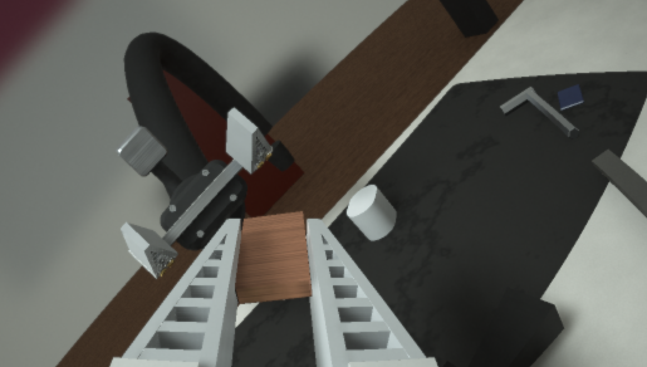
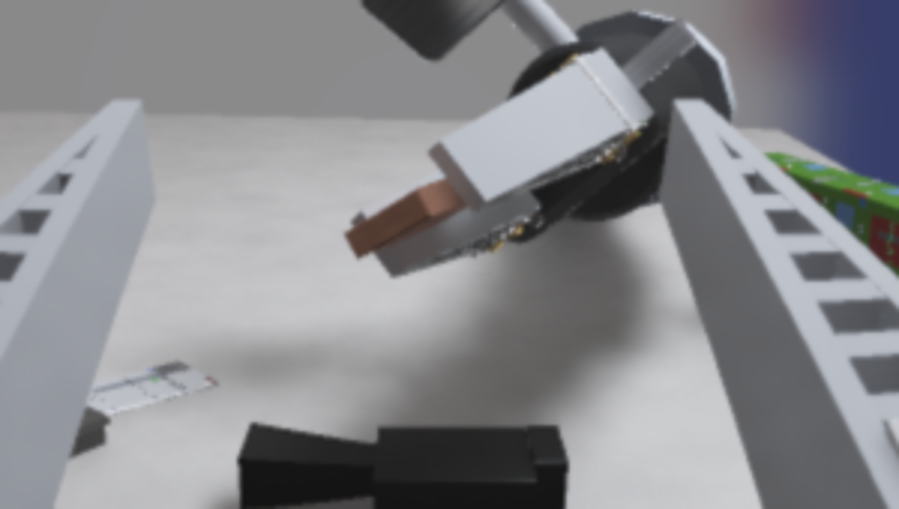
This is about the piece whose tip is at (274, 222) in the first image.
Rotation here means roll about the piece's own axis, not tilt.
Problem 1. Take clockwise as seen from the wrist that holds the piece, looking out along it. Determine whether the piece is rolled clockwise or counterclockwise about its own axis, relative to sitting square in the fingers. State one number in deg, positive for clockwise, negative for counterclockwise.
-9
